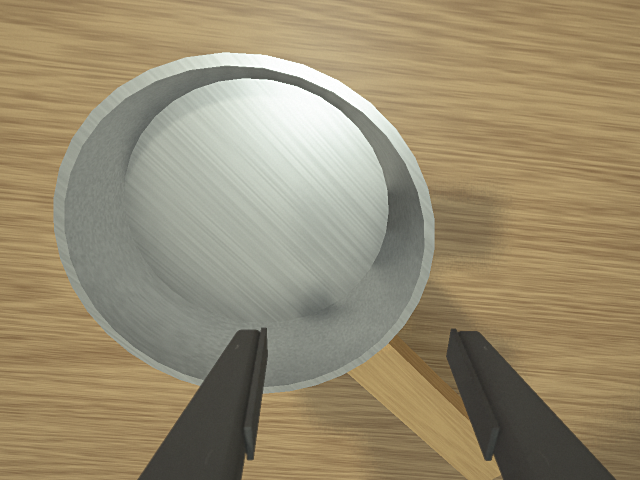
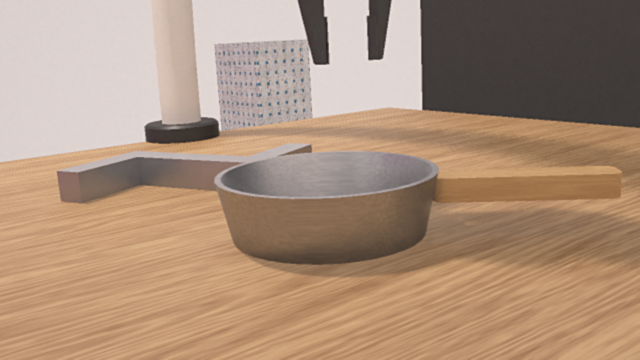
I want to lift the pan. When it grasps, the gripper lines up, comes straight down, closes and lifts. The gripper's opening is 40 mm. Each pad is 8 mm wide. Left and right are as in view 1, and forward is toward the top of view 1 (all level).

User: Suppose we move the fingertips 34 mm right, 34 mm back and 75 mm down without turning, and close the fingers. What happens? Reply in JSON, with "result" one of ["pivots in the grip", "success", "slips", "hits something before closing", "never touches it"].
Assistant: {"result": "pivots in the grip"}

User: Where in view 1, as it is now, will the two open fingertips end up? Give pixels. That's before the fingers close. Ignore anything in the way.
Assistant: [374, 288] and [474, 289]

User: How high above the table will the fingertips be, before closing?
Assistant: 22 mm
